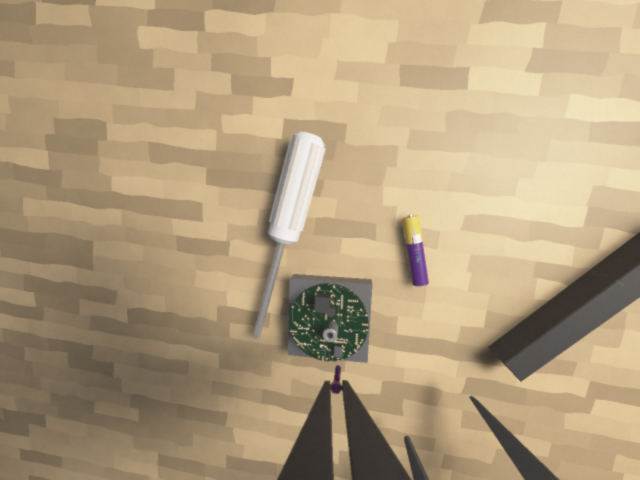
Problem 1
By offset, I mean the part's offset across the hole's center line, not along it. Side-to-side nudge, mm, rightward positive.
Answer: -7 mm
